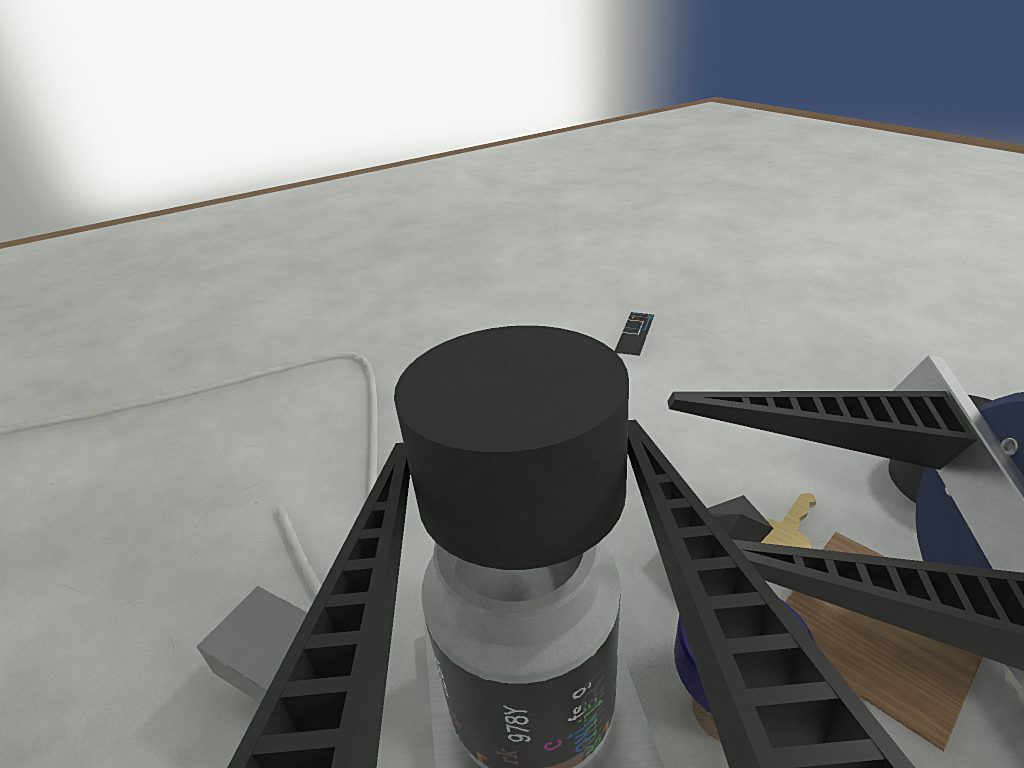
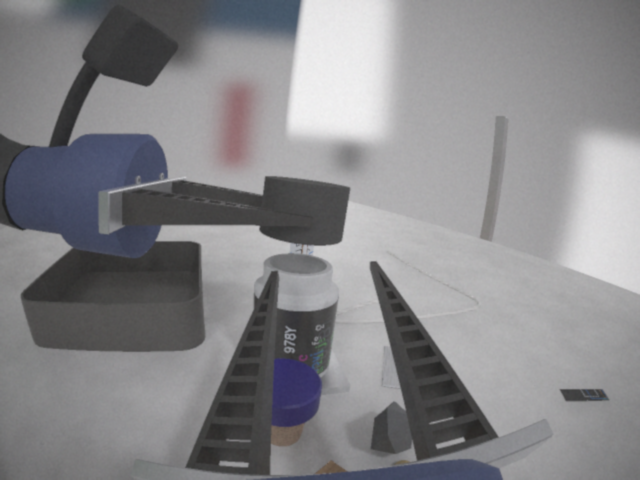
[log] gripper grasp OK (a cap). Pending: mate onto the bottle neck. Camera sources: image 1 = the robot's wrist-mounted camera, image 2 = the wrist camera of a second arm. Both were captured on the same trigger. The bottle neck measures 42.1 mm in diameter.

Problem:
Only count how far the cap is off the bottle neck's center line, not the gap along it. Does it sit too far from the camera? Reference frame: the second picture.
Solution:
No.
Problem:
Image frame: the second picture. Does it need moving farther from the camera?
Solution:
Yes.
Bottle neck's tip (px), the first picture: (515, 542)
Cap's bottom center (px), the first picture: (521, 488)
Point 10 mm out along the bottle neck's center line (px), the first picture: (512, 514)
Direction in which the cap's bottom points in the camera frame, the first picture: [0.09, 0.85, 0.52]
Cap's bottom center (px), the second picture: (300, 233)
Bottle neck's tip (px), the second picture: (298, 263)
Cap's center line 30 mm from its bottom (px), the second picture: (307, 182)
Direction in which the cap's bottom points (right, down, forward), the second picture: [-0.14, 0.96, 0.23]
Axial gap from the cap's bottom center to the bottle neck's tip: 1.89 cm
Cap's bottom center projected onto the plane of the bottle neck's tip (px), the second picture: (298, 264)
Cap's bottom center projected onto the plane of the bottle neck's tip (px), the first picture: (526, 542)
